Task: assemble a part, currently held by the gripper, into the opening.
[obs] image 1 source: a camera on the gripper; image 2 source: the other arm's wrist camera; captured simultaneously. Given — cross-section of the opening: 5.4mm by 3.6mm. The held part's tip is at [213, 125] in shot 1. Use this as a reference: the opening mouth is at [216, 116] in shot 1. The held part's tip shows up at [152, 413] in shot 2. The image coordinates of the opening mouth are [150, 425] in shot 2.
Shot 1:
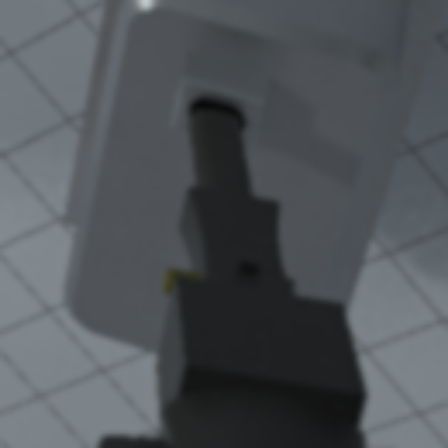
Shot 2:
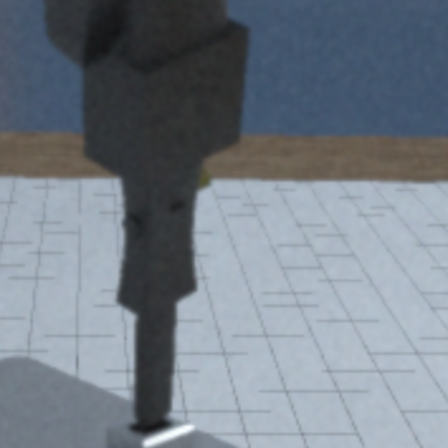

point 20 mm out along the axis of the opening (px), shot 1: [173, 266]
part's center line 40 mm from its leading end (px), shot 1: [261, 407]
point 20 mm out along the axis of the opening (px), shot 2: [155, 248]
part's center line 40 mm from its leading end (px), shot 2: [165, 60]
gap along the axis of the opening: 0.16 cm
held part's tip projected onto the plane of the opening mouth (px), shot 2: [152, 426]
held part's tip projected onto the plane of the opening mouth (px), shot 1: [216, 114]

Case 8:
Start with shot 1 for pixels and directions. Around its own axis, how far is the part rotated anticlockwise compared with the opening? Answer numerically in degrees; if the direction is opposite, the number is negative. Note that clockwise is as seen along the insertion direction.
0

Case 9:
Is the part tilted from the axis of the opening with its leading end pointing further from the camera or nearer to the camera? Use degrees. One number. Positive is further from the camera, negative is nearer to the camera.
14

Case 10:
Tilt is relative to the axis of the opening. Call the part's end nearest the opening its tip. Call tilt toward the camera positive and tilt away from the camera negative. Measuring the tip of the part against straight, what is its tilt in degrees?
-14°

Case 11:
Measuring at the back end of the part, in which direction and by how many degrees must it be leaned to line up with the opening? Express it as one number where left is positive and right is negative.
+12°

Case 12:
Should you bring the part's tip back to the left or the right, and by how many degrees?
The right, 12°
